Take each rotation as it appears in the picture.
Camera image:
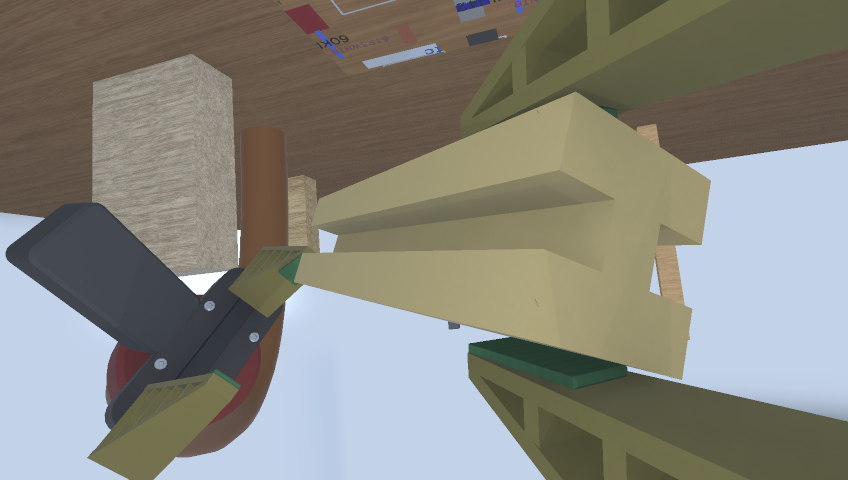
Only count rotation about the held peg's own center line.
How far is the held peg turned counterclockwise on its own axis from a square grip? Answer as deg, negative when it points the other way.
-18
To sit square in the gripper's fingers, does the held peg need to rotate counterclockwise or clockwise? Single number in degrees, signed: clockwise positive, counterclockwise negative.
-18
